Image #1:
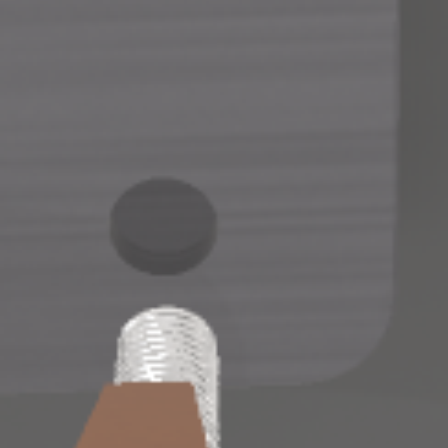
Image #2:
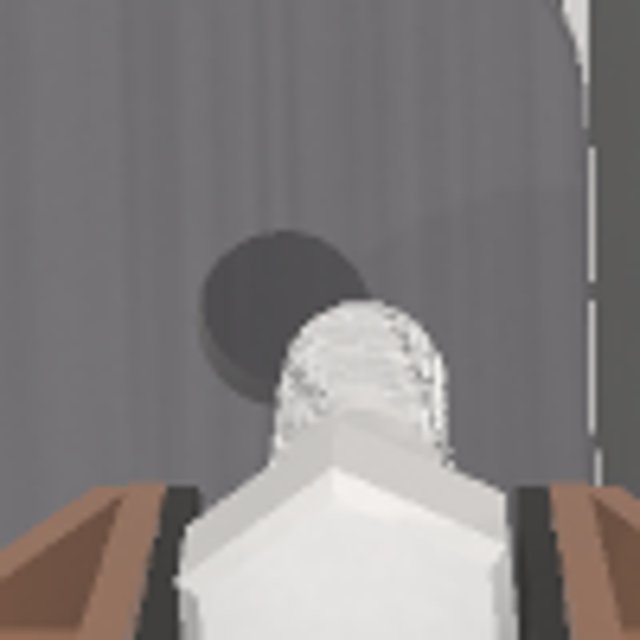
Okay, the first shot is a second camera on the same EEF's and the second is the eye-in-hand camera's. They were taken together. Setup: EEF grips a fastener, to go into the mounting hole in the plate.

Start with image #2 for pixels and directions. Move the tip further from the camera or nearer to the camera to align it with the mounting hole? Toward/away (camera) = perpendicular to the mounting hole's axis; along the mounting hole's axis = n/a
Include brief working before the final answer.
Image #2: tip at (362, 381), mounting hole at (284, 319)
Image #1: tip at (167, 348), mounting hole at (163, 227)
Let g be the gap along the axis, d the offset away from image #2's camera, and s the offset to the right in image #2
s ≈ 4.1 mm
In image #2 it looks 2.4 mm out along the axis: 0.26 g + 0.96 d - 0.04 s = 2.4
In image #1 it looks 9.4 mm out along the axis: 0.45 g - 0.01 d + 0.89 s = 9.4
Solving: g = 12.8 mm, d = -0.8 mm
So: Further
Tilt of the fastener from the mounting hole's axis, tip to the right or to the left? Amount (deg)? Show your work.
Tip at (362, 381)
30 mm back along its center line: (355, 602)
If it were straight, that would be at (355, 602)
The difference has a component of 0.0 px to the left
At about 25.59 px/mm, that's 0.0 / 25.59 = 0.0 mm
Its tail end leans asin(0.0 / 30) = 0° that way
So: 0°
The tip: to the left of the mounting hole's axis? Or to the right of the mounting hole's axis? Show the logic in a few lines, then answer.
Tip at (362, 381), mounting hole at (284, 319)
Gap along the axis ≈ 12.8 mm
Pushed straight in, it lands at (365, 309)
Its miss has a component of 79.6 px to the right
Scale that way ≈ 19.45 px/mm
Offset = 79.6 / 19.45 = 4.1 mm
So: Right
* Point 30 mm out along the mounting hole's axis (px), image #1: (155, 420)
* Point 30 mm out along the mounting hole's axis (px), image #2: (261, 507)
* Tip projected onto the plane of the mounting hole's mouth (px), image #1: (170, 271)
